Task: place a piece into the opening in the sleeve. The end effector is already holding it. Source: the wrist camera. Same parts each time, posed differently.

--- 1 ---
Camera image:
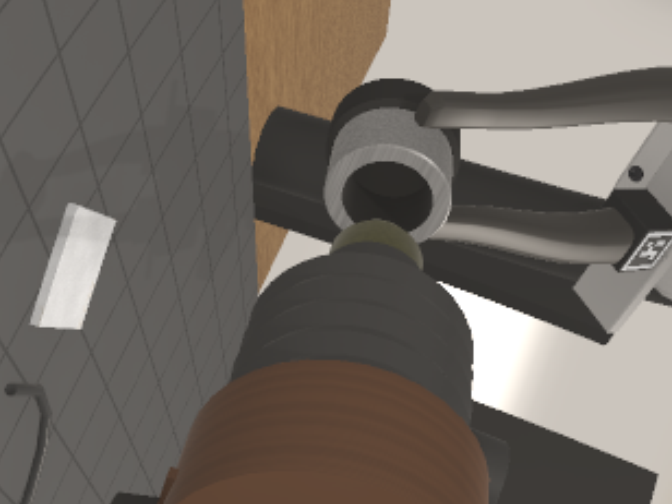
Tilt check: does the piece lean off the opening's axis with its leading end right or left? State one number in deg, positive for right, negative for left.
1

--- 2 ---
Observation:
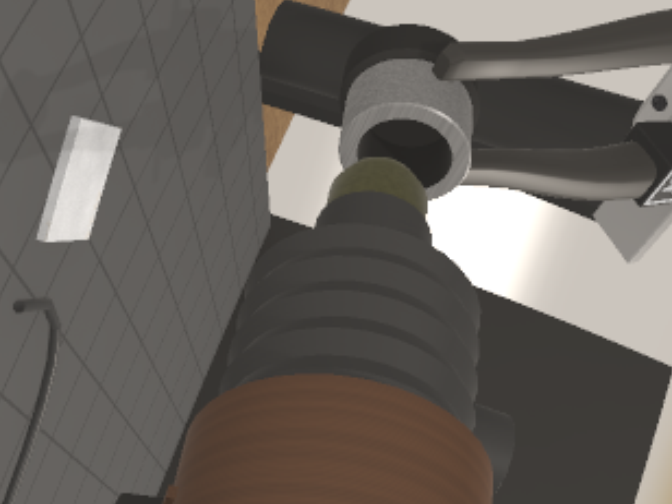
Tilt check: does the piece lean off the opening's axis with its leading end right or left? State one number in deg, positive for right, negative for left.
1
